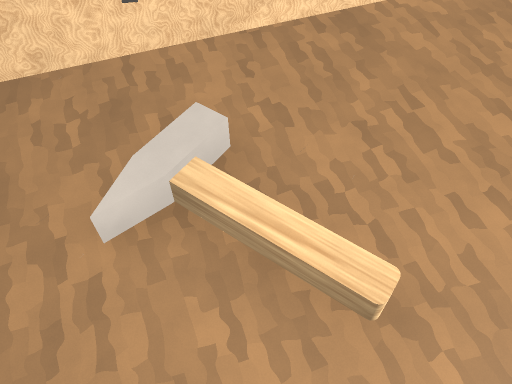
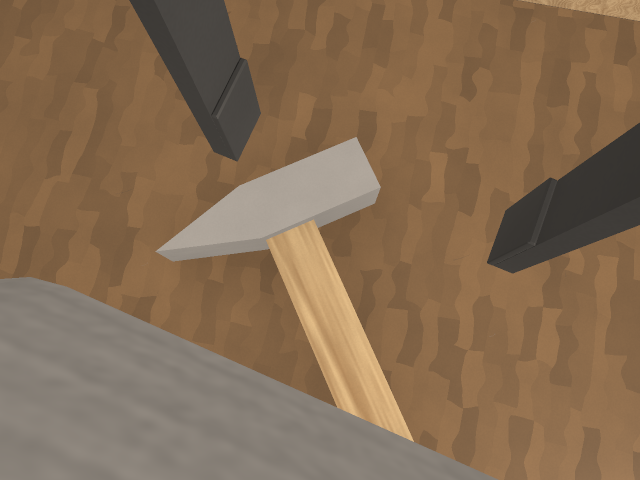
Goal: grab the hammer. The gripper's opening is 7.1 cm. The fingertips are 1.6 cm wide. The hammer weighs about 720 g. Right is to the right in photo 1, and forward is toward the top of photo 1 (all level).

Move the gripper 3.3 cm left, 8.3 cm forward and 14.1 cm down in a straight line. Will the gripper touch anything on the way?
No
